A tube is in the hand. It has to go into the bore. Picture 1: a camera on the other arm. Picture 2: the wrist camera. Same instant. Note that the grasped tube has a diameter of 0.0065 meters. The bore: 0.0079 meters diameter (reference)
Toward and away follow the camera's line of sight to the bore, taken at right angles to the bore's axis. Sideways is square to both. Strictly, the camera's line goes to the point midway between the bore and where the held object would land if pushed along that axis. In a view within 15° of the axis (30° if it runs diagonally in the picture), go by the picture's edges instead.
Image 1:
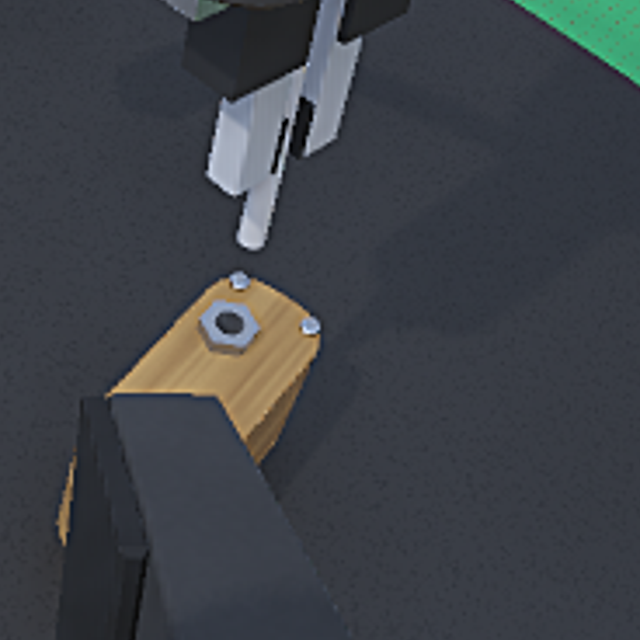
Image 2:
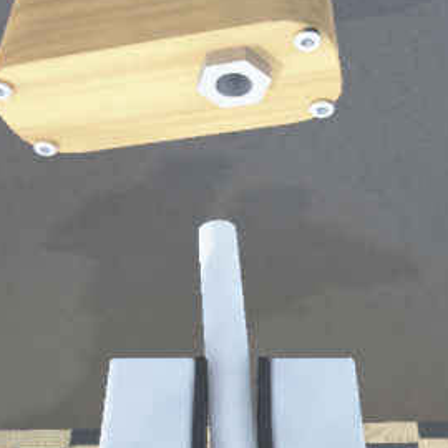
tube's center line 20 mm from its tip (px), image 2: [226, 342]
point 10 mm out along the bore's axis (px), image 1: [238, 298]
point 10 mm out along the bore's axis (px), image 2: [233, 124]
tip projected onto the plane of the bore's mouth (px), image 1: [221, 328]
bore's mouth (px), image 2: [233, 85]
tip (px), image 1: [251, 239]
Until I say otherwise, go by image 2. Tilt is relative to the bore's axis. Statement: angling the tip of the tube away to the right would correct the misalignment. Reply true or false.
true
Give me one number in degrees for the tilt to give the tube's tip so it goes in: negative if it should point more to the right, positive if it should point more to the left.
-4.7°
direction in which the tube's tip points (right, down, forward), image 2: [-0.08, -0.68, 0.73]
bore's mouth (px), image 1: [229, 323]
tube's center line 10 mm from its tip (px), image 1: [259, 206]
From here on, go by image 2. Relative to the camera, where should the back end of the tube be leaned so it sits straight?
Away from the camera
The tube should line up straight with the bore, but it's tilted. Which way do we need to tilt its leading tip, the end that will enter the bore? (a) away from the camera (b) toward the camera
b
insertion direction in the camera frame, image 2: [0.00, -0.76, 0.65]
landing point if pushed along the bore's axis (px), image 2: [219, 85]
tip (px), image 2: [217, 231]
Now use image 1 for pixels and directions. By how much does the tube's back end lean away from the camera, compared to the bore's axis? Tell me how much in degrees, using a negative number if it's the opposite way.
7.7
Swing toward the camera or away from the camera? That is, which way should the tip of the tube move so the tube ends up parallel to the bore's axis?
away
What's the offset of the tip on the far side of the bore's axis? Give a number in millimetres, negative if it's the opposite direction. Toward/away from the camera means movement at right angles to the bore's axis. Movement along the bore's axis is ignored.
-2.5
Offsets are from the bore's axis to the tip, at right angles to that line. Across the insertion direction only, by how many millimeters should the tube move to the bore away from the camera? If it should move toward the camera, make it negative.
+2.5 mm
